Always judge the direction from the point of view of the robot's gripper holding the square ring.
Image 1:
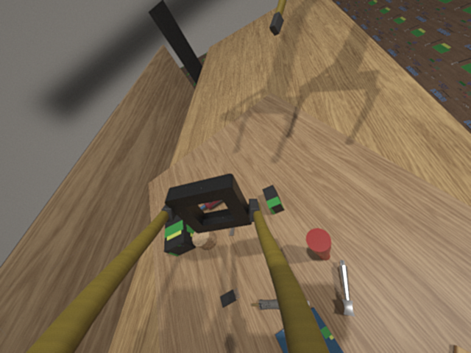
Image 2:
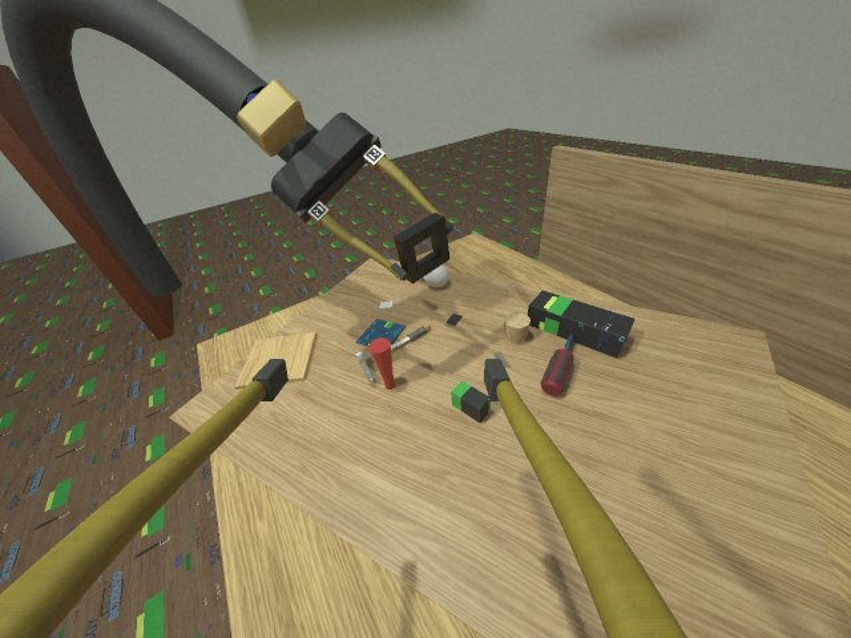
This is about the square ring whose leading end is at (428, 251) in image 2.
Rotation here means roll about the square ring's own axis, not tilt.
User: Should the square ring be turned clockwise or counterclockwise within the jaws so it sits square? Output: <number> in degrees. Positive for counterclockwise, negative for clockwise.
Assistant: -19
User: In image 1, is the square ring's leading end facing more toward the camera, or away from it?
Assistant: away
